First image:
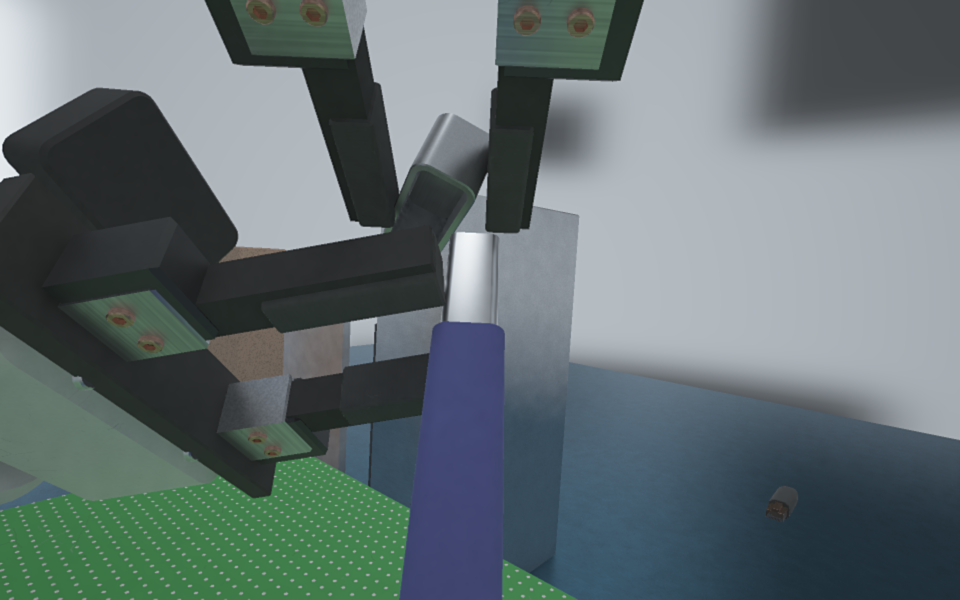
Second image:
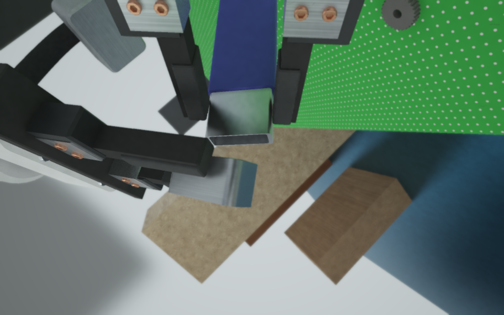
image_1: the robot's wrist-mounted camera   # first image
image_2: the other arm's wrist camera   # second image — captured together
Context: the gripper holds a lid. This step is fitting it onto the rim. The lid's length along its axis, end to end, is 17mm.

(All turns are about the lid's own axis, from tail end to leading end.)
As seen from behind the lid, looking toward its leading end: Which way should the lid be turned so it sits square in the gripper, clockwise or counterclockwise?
clockwise
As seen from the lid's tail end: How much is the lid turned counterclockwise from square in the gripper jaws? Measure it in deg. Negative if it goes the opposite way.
+21
